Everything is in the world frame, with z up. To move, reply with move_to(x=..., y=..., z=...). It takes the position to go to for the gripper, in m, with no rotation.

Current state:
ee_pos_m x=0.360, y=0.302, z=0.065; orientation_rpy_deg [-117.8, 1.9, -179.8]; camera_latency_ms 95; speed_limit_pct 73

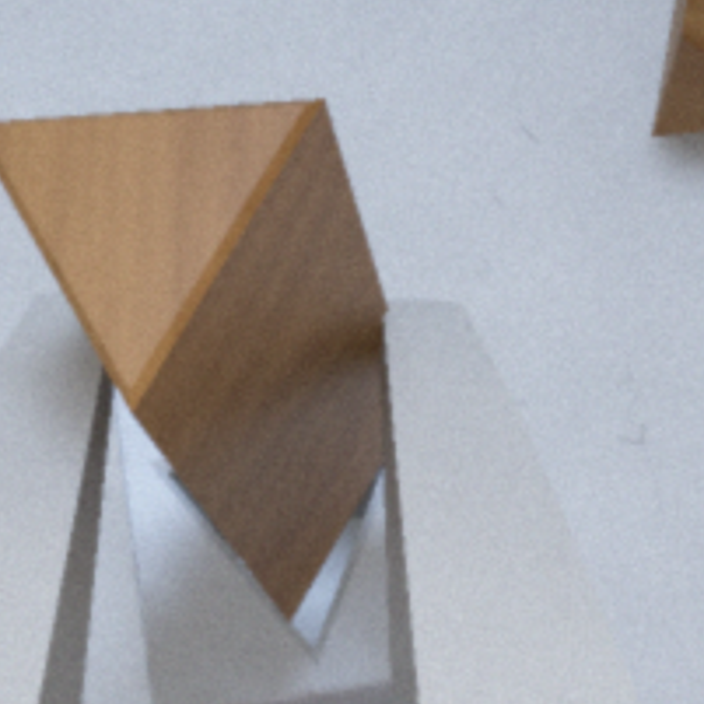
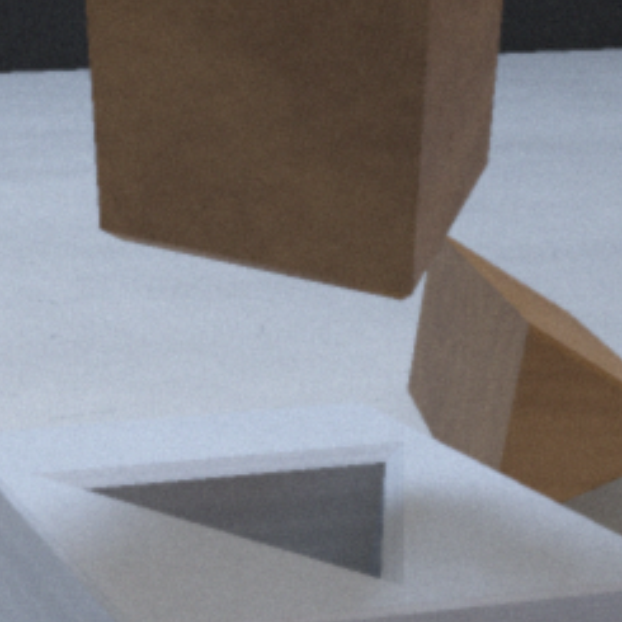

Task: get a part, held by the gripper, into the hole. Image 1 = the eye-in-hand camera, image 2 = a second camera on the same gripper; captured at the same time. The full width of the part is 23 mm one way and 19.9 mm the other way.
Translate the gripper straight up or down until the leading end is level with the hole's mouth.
move_to(x=0.360, y=0.302, z=0.049)
